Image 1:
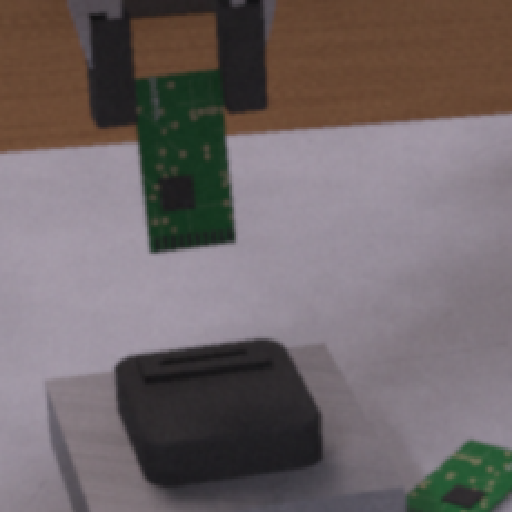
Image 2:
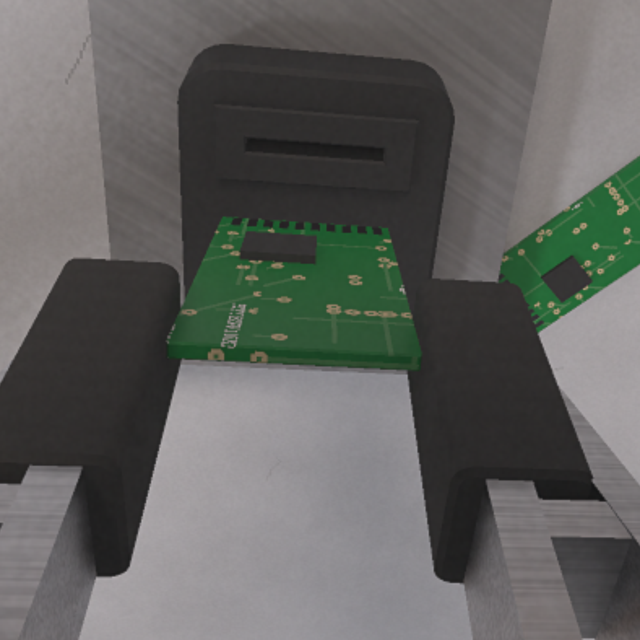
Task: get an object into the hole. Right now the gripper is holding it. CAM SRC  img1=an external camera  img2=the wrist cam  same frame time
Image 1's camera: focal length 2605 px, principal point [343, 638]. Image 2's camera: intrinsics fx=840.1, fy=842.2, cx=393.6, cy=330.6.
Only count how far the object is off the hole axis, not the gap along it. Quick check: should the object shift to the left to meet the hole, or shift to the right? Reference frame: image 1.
It should shift to the right.
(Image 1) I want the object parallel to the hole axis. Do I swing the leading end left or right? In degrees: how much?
left, 2.4 degrees
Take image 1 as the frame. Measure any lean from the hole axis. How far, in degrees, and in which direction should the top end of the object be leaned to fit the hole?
2.4° to the right
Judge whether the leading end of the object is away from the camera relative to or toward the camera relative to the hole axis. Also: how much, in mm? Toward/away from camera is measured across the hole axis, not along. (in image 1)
away, 0.5 mm
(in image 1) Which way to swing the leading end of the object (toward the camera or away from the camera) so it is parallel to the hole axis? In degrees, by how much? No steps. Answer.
away, 10.9 degrees
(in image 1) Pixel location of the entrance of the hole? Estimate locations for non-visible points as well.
[203, 357]
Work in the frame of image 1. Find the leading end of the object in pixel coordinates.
[193, 248]
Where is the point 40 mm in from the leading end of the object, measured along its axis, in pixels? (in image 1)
[176, 83]
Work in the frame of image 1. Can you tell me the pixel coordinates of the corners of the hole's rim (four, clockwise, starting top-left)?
[159, 361], [245, 349], [247, 353], [161, 365]
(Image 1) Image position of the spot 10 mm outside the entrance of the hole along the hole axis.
[201, 321]
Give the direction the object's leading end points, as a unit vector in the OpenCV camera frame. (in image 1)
[0.08, 0.93, 0.37]
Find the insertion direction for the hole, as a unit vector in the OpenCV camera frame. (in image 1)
[0.02, 0.84, 0.54]
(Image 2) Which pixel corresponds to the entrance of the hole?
[315, 150]
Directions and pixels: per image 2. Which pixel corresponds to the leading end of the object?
[305, 228]
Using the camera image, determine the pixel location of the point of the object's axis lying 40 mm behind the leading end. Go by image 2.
[296, 346]
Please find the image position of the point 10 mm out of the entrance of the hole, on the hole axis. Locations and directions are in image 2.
[314, 175]
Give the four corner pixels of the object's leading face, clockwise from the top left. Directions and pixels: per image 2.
[222, 216], [387, 227], [386, 239], [222, 228]
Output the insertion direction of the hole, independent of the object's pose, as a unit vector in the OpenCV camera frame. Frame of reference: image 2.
[-0.07, -0.54, 0.84]
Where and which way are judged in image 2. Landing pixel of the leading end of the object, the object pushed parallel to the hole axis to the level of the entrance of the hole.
[309, 146]
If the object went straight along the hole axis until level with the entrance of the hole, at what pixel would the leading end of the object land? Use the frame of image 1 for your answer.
[199, 356]
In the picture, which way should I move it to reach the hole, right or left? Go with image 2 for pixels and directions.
right
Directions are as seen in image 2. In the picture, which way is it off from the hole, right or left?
left
